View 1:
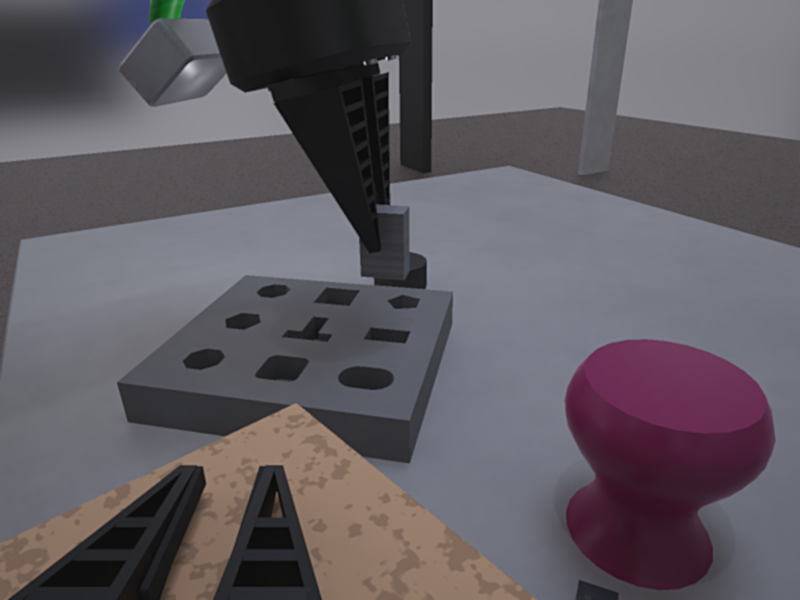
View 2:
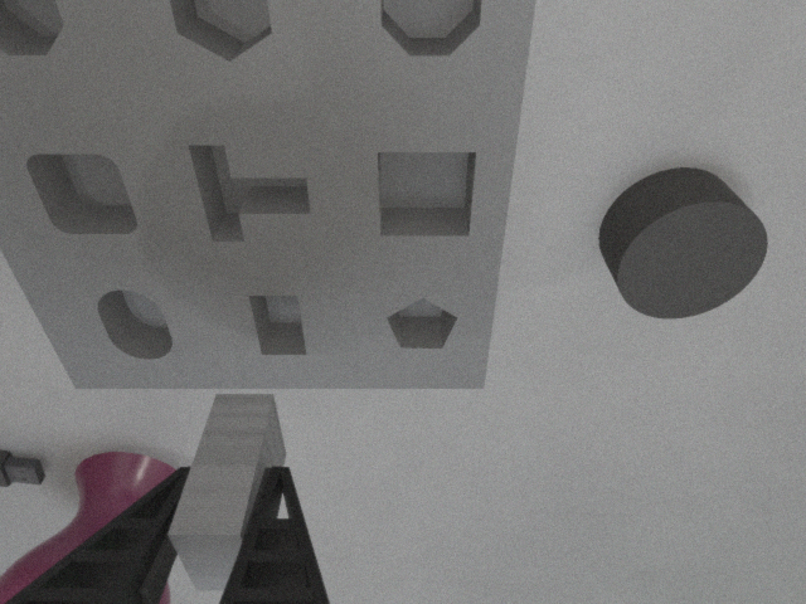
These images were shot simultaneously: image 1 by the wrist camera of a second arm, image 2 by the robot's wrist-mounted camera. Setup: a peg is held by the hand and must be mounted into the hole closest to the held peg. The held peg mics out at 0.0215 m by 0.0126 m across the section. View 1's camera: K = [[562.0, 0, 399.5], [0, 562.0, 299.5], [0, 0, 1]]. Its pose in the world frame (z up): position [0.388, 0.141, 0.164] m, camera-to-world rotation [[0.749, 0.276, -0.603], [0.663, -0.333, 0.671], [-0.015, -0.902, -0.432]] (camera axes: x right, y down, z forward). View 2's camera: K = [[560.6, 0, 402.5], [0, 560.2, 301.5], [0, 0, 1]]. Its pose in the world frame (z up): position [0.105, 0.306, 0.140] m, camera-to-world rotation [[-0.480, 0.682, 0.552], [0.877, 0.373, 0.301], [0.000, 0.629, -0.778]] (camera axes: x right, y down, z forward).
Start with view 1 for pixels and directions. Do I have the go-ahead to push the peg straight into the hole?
Yes. It's lined up and straight, so push it straight in.
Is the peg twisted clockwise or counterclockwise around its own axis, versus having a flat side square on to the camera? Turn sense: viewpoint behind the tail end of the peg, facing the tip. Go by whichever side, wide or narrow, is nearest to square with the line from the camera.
clockwise
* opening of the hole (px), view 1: (387, 335)
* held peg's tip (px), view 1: (385, 273)
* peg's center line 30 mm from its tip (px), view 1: (383, 214)
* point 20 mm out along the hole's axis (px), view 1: (386, 300)
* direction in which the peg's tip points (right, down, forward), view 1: [0.01, 0.90, 0.43]
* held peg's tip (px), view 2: (253, 425)
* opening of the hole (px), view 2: (278, 326)
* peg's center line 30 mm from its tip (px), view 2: (220, 551)
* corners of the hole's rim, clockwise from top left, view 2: (248, 295), (297, 295), (306, 354), (261, 354)
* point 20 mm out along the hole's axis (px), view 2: (265, 378)
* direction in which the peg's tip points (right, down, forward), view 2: [0.00, -0.63, 0.78]
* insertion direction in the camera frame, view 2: [0.00, -0.63, 0.78]
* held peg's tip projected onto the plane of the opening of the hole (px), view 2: (278, 326)
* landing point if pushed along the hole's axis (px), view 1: (387, 335)
